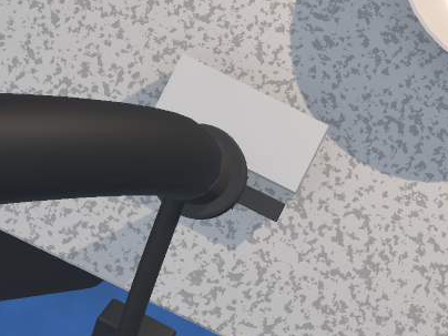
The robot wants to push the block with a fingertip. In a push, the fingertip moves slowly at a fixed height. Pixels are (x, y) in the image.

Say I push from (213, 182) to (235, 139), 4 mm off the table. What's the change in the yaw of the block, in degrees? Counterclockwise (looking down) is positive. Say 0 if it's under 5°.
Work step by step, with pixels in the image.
In the image, it goes mostly up.
The center of mass is at (240, 125).
The push's line passes through the center of mass.
Pushing up, through the center of mass, slides it with almost no turn.
Answer: 0
